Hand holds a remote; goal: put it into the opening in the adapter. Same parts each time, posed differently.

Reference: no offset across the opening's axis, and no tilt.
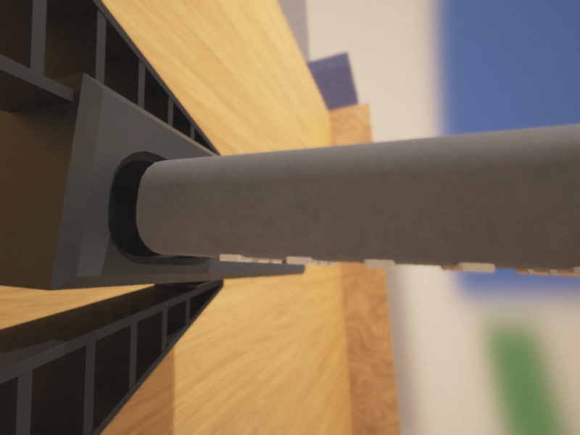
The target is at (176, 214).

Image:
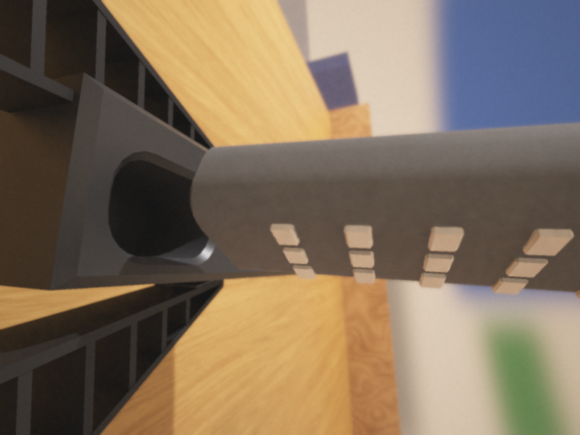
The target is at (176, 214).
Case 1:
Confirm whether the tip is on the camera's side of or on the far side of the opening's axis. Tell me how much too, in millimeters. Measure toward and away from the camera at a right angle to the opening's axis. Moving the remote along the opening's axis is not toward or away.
3 mm to the far side
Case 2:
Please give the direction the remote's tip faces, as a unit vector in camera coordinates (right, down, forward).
[-0.95, -0.01, 0.30]
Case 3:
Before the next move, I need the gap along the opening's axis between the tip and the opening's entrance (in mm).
12

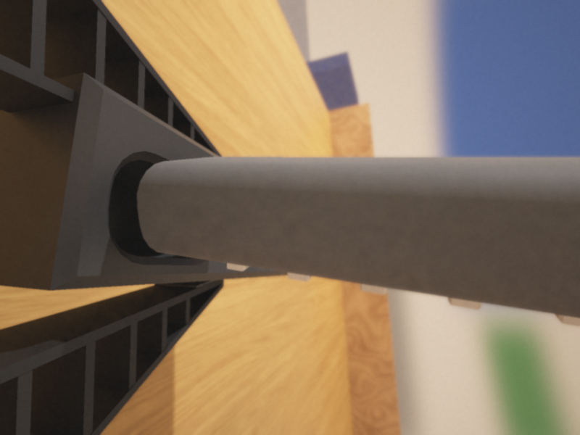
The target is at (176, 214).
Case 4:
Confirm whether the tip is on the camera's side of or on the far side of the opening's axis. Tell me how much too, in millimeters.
1 mm to the far side
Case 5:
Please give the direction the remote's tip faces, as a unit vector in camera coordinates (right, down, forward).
[-0.92, -0.08, 0.38]
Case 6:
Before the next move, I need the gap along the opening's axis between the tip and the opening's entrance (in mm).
3

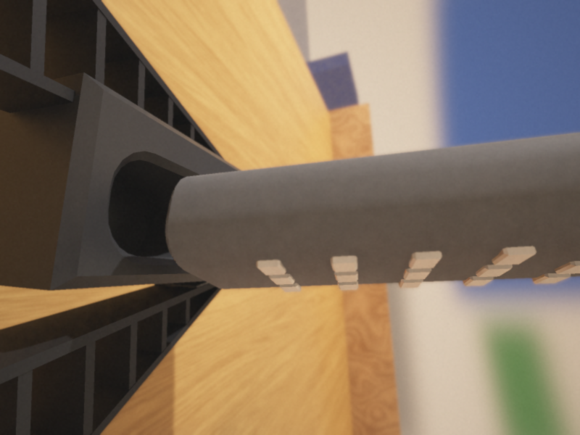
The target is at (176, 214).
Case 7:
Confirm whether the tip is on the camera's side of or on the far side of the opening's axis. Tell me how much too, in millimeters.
1 mm to the camera's side
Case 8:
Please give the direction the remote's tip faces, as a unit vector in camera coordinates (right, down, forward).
[-0.98, 0.08, 0.19]
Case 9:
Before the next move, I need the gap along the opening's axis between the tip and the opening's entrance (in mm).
8

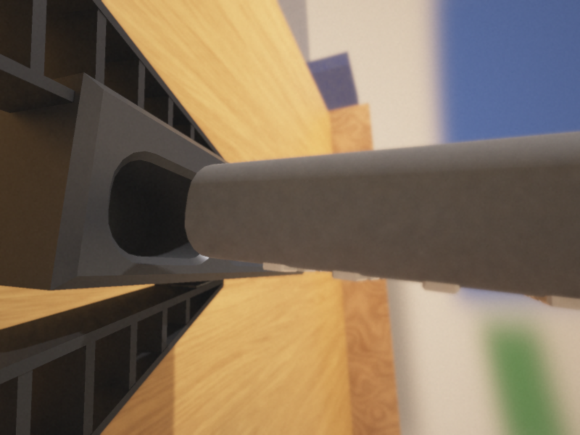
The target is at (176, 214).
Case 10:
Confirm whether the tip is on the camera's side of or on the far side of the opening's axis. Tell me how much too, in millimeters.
3 mm to the far side
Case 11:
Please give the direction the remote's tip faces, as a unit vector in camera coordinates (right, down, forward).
[-0.86, -0.02, 0.51]
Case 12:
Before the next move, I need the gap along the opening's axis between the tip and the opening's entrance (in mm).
13

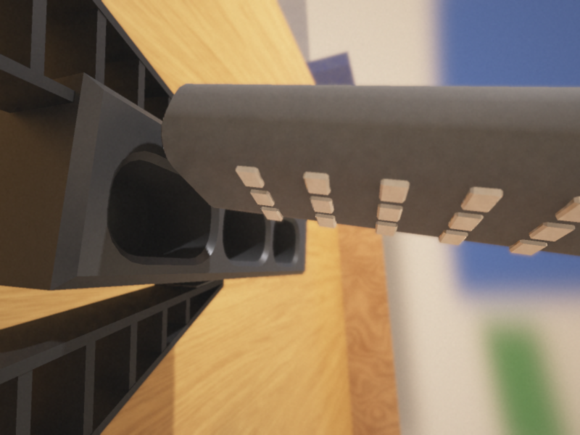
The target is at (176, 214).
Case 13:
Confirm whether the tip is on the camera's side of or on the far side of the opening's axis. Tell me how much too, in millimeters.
4 mm to the far side
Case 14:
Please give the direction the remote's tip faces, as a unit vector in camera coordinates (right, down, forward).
[-0.95, -0.13, 0.27]
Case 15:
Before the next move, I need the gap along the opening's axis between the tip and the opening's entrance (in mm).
5
